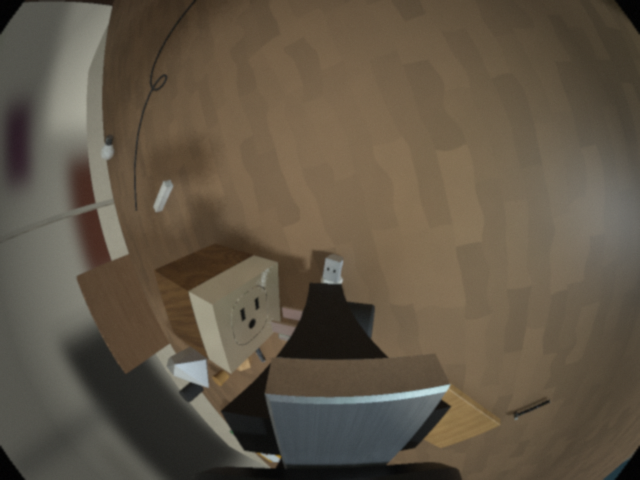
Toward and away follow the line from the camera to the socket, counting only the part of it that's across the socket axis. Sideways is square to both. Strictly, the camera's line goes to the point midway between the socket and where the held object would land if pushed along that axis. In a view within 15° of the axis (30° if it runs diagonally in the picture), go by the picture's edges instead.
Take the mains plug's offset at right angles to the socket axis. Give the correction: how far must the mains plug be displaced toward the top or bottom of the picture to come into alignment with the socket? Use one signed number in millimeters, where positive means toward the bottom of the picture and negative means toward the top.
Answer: +0.9 mm
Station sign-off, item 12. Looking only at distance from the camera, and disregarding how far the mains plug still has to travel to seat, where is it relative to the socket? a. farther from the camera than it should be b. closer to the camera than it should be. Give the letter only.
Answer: b
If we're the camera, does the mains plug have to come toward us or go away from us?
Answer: away from us
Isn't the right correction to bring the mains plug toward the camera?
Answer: No
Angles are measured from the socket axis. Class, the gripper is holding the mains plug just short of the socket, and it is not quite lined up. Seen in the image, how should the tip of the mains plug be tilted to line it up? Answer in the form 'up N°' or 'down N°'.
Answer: up 9°
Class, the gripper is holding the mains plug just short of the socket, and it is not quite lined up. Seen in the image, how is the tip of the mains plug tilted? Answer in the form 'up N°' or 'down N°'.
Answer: down 9°
